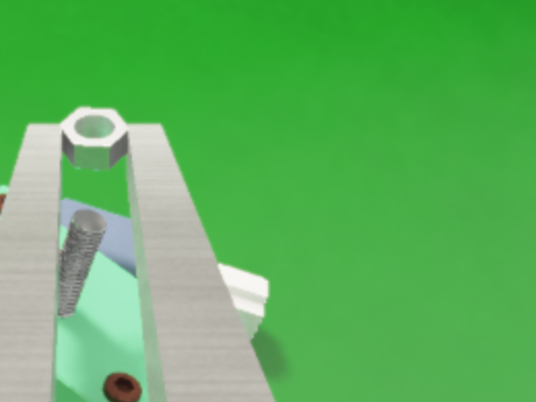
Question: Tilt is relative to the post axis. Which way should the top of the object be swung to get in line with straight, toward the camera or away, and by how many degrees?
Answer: Away from the camera, 7°
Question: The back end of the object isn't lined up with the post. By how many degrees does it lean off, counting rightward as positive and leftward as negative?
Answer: -15°
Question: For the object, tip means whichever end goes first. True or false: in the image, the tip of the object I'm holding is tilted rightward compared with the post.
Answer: True
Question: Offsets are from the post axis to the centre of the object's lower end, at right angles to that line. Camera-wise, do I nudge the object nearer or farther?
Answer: nearer
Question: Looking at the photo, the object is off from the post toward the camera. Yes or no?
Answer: No
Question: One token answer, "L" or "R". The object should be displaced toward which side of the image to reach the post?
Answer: R
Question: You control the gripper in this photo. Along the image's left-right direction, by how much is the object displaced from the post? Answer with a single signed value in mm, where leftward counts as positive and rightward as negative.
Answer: +3 mm
